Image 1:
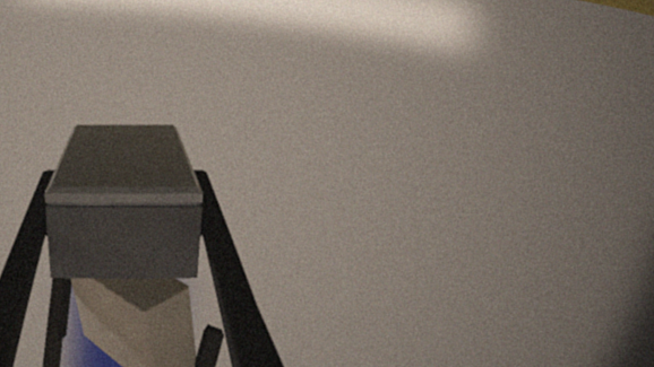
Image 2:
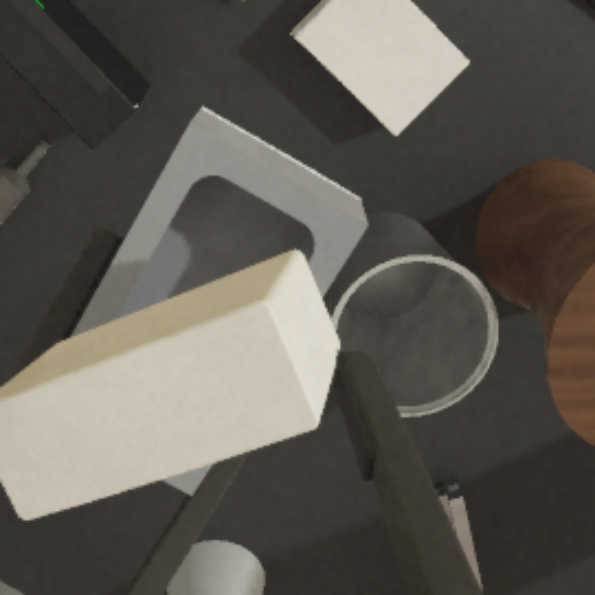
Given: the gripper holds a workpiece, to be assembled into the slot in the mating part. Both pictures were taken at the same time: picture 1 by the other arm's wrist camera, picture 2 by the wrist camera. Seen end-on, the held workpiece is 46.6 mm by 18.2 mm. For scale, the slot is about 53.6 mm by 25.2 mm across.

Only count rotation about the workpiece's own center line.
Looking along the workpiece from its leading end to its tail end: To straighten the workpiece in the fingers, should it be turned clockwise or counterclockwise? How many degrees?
counterclockwise, 25°
